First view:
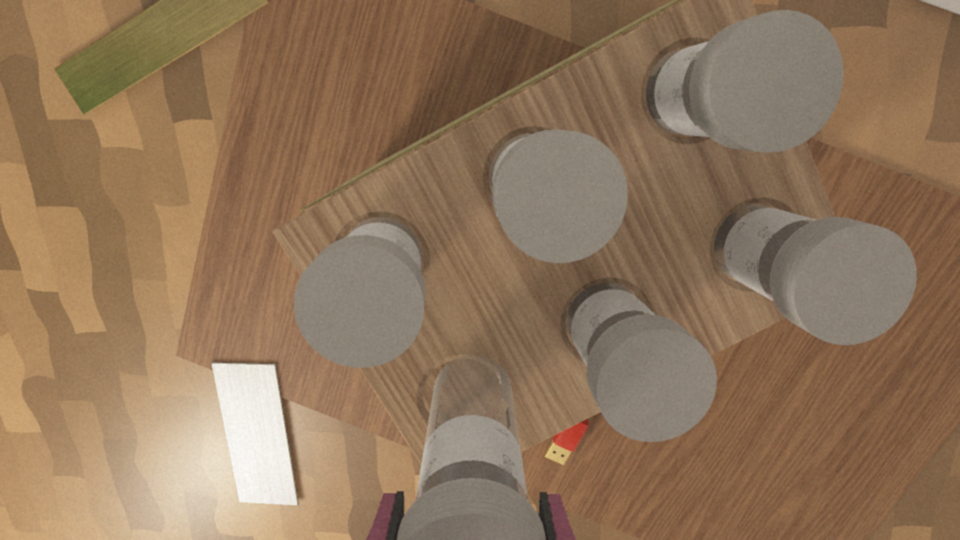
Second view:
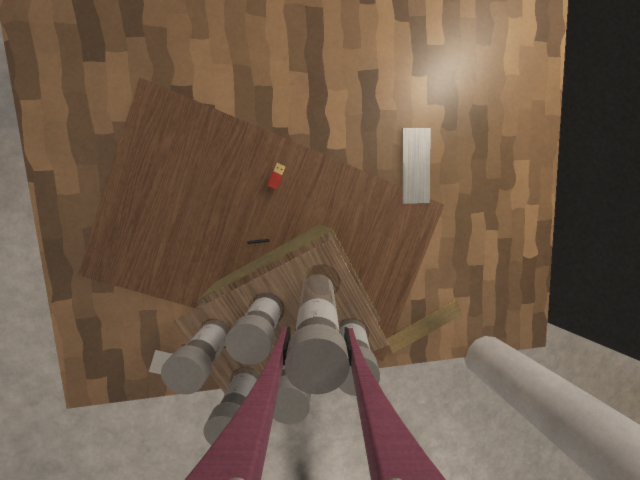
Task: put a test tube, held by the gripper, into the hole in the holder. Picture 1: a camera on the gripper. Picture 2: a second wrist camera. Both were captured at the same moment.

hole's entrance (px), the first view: [462, 397]
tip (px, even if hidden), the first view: [472, 390]
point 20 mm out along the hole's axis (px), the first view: [464, 426]
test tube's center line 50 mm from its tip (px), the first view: [472, 472]
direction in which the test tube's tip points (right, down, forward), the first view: [0.00, -0.22, 0.97]
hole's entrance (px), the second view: [321, 281]
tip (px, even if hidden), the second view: [317, 288]
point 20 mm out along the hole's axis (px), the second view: [320, 291]
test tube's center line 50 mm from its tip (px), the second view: [317, 321]
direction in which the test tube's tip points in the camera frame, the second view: [0.00, -0.22, 0.97]
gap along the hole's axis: 3.7 mm
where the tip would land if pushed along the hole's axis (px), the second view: [318, 286]
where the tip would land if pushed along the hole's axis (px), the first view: [472, 386]
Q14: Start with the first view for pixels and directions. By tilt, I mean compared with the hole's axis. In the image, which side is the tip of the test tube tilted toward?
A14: Right
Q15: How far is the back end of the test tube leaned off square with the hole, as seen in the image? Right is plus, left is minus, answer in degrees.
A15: -3°
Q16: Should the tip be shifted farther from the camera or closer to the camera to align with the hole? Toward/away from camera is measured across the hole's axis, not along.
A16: farther
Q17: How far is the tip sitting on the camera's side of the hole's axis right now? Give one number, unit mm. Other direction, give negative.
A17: 4.0
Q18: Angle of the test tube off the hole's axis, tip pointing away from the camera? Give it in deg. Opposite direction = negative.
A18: 1
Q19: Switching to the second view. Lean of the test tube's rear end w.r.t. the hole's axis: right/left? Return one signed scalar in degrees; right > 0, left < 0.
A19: 3
